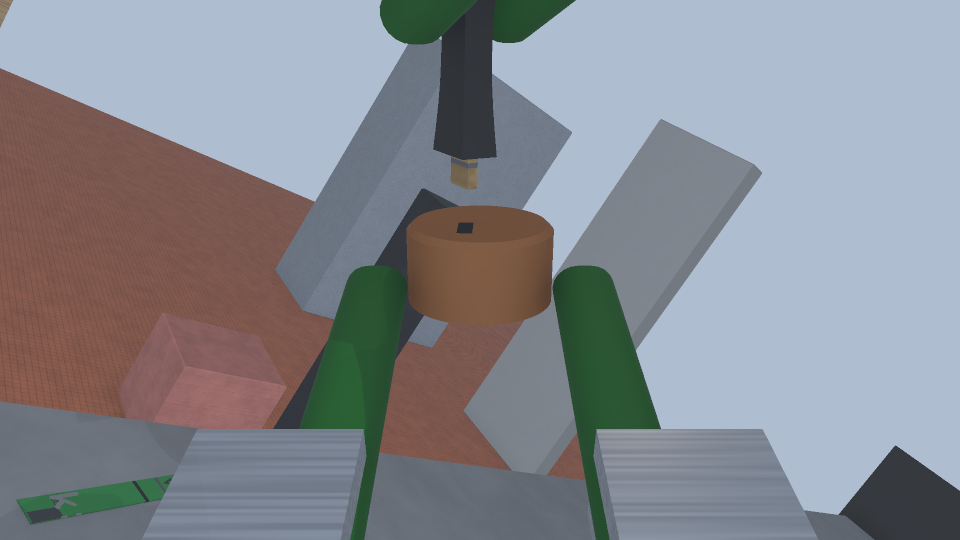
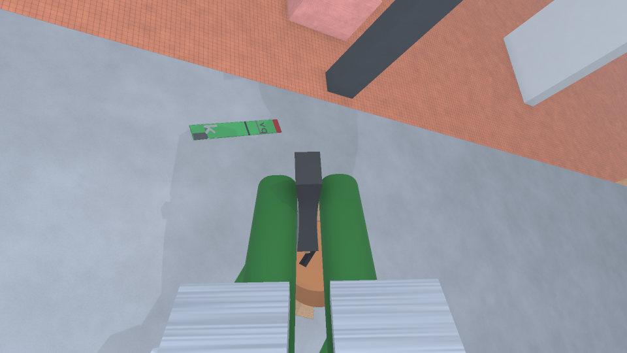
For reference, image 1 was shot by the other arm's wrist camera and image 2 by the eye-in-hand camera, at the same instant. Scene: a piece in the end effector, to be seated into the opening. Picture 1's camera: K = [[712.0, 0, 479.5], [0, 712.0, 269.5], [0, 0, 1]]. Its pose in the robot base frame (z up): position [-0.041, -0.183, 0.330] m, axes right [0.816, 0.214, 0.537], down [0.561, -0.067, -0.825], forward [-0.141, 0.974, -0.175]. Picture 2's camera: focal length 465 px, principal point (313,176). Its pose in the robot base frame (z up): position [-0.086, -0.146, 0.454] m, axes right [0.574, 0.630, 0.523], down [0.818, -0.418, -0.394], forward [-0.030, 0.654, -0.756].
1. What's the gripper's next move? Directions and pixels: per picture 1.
Roll the piece 32° clockwise, as seen from its rear end. Then slide it straight in.
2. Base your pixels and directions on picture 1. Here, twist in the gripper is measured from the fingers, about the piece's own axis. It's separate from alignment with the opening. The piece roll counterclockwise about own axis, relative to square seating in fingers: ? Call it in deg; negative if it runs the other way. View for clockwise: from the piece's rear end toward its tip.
+2
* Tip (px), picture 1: (463,185)
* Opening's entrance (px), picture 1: (465,227)
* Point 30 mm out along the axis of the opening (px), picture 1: (464,69)
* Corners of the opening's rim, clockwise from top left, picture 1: (458,222), (473,222), (472,233), (456,233)
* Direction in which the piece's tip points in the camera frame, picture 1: [-0.03, 0.94, 0.34]
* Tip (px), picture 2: (307,245)
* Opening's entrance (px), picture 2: (307,257)
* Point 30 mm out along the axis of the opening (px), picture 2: (306,212)
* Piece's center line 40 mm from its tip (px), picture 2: (307,178)
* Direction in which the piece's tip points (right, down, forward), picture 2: [-0.02, 0.60, 0.80]
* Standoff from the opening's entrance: 8.3 mm
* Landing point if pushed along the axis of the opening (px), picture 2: (307,256)
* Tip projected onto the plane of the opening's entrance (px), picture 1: (463,227)
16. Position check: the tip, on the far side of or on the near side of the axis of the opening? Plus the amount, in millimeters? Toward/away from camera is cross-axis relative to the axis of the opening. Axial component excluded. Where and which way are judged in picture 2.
Far side, 0.5 mm
